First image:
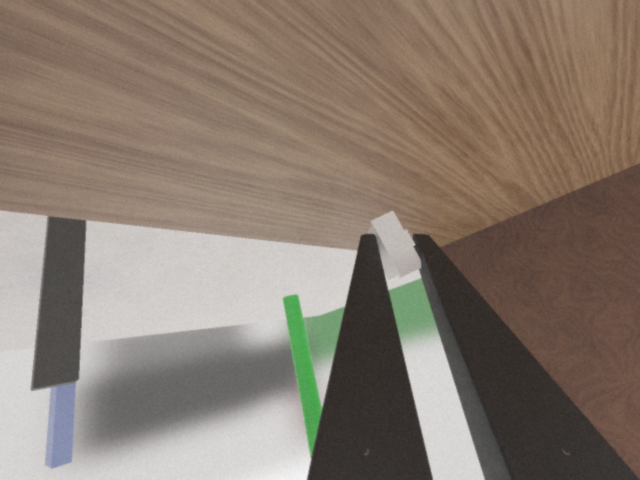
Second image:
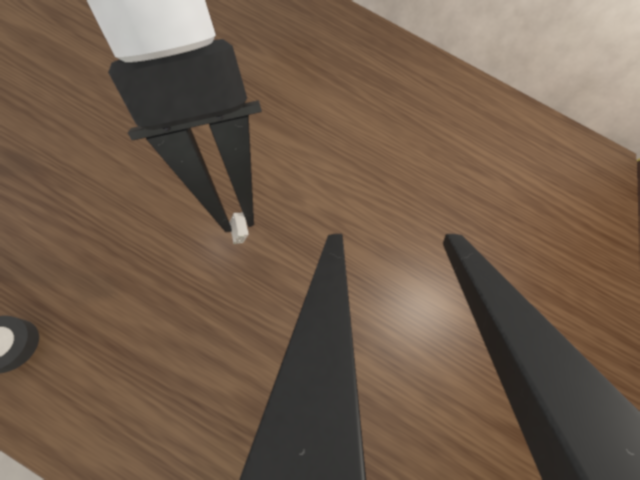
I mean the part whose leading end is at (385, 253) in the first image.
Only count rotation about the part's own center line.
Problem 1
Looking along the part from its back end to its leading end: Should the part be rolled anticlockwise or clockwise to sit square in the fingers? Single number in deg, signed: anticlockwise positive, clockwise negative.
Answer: -25
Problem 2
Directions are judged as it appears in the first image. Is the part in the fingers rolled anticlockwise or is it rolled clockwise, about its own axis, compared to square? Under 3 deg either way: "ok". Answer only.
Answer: anticlockwise
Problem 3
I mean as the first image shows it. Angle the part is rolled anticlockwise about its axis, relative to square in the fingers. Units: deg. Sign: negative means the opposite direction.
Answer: 25
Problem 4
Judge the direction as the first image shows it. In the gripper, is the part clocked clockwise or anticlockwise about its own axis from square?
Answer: anticlockwise
